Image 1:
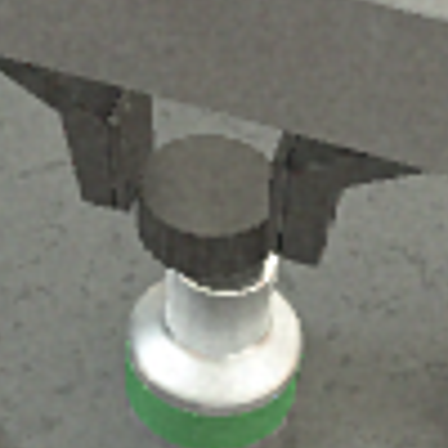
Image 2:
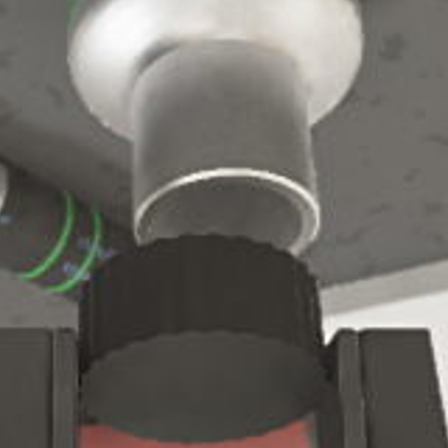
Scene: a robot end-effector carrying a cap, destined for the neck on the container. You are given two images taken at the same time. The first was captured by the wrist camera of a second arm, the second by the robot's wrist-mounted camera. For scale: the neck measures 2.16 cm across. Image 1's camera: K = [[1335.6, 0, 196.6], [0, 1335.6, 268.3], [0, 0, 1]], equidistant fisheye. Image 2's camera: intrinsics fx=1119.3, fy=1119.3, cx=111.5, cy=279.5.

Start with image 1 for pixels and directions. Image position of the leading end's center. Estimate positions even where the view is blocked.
[206, 225]
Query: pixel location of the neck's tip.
[223, 252]
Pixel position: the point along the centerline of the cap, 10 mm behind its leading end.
[209, 189]
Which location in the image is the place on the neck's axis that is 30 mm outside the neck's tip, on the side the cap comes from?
[235, 142]
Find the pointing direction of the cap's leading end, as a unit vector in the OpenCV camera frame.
[-0.06, 0.66, 0.75]
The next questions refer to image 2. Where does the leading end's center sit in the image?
[198, 301]
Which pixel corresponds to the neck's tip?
[226, 229]
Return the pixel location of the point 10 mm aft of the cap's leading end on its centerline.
[202, 379]
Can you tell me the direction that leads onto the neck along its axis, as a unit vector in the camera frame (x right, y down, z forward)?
[0.00, -0.84, 0.54]
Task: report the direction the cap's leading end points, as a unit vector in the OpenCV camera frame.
[0.00, -0.84, 0.54]
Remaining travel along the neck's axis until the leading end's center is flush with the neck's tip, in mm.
9 mm
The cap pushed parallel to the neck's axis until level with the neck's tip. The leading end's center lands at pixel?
[195, 239]
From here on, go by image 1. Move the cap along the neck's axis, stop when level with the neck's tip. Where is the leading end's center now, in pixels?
[204, 254]
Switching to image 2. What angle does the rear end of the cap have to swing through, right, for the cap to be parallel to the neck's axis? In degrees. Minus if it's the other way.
0
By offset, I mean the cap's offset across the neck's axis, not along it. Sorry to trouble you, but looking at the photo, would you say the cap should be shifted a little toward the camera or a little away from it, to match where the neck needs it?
toward
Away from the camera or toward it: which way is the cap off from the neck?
away
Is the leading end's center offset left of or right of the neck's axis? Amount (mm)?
4 mm left
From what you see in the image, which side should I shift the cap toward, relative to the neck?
The right
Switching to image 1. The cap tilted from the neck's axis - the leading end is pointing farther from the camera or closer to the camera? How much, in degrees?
0 deg
